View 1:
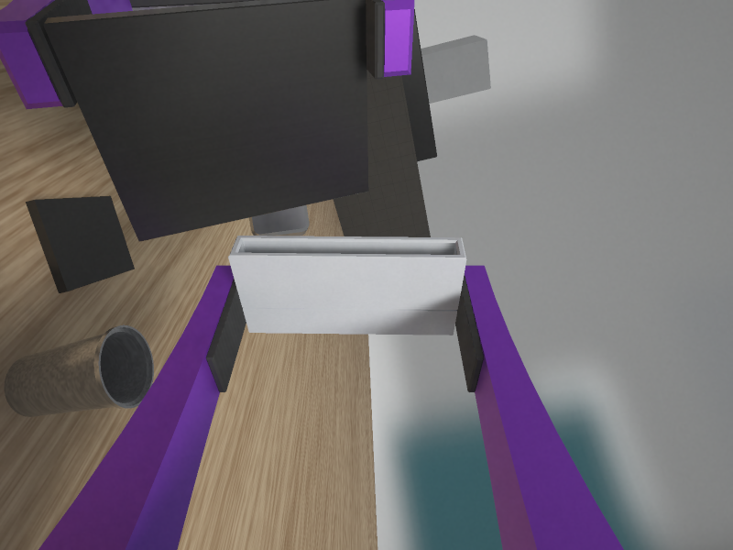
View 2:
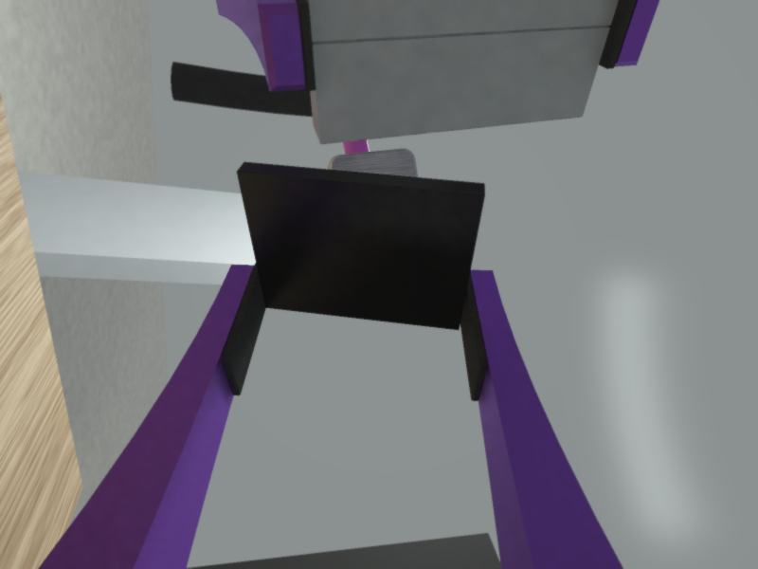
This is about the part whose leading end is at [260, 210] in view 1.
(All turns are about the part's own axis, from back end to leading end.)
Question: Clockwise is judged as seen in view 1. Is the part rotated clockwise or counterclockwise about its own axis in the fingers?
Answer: Counterclockwise
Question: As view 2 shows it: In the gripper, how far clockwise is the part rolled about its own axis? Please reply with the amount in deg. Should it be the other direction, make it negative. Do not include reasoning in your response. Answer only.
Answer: +7
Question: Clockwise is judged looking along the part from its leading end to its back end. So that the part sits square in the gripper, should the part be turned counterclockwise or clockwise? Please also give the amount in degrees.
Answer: Counterclockwise, 7°
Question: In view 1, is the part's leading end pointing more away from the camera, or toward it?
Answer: Away
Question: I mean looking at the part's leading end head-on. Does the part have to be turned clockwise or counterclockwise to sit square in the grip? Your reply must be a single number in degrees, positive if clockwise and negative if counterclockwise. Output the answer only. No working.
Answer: -7
